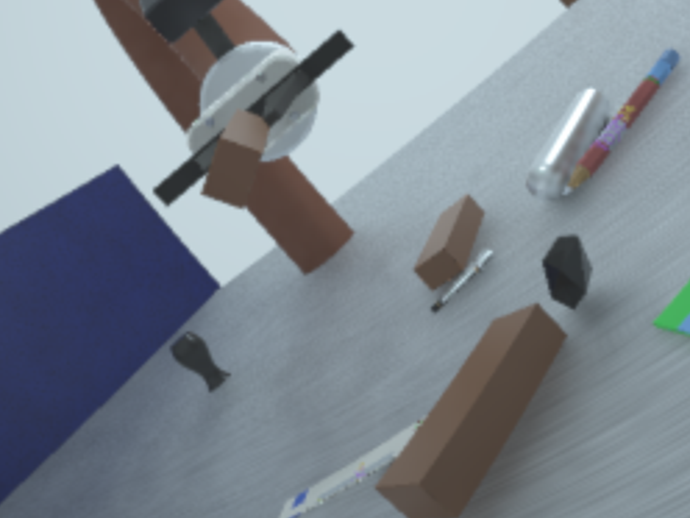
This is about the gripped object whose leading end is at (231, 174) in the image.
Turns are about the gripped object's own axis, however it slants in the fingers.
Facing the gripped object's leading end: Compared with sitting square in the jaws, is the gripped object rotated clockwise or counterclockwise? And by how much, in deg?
counterclockwise, 29 degrees
